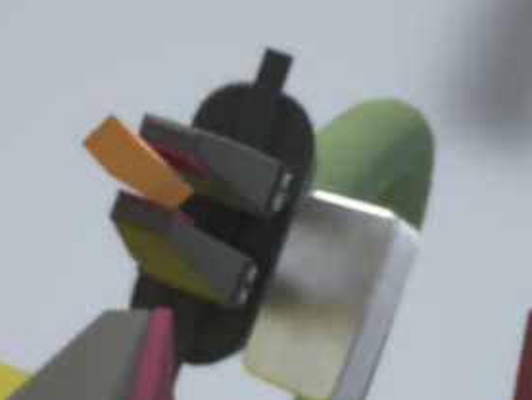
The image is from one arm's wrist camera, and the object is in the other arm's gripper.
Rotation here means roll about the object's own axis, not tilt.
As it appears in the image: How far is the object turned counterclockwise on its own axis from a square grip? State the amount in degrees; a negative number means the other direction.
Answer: -27.5
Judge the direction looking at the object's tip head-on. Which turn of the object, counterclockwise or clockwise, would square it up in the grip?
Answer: counterclockwise
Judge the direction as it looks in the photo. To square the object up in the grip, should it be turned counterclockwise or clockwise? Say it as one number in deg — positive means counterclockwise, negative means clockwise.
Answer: 27.5
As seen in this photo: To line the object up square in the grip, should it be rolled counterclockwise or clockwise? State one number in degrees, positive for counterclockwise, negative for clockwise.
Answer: 27.5
